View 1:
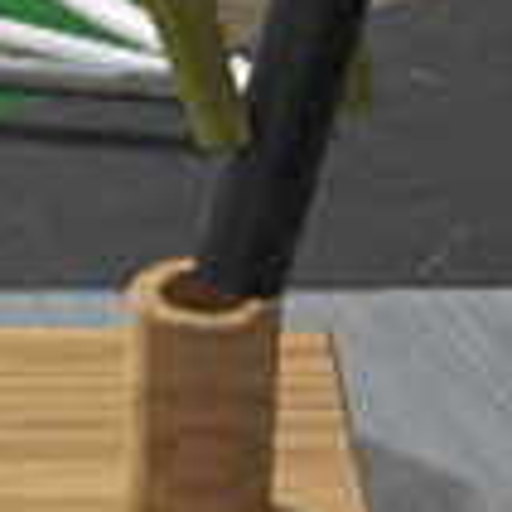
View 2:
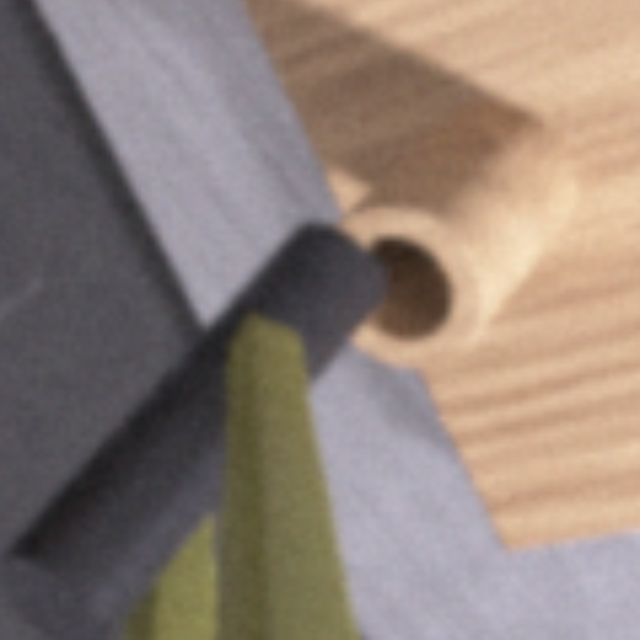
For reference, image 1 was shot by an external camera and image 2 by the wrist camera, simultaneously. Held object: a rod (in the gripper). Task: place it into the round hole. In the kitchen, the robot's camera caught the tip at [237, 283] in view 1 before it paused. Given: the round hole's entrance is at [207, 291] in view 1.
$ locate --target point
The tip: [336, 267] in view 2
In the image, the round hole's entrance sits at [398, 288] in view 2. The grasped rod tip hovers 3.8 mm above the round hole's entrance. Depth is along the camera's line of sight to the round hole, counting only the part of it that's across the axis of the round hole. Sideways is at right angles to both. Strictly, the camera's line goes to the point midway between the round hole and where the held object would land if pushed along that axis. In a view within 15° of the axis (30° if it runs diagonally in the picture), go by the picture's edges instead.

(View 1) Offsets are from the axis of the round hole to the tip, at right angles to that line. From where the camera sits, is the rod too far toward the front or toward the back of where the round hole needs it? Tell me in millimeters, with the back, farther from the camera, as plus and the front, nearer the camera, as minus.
-4.8 mm

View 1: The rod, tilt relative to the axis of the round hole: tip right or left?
left

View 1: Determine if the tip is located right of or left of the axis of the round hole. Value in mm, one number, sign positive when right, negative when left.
3.6

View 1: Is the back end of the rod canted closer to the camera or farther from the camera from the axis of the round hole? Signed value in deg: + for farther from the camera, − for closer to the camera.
12
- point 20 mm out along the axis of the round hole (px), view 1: [213, 142]
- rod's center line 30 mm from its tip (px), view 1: [305, 48]
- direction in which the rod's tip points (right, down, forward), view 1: [-0.27, 0.95, 0.16]
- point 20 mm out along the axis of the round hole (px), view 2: [316, 379]
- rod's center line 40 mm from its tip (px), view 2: [99, 545]
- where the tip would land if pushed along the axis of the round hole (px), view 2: [351, 252]
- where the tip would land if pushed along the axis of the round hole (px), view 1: [236, 311]

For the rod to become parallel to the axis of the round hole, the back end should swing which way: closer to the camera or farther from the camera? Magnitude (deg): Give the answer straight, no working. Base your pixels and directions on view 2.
closer, 17 degrees
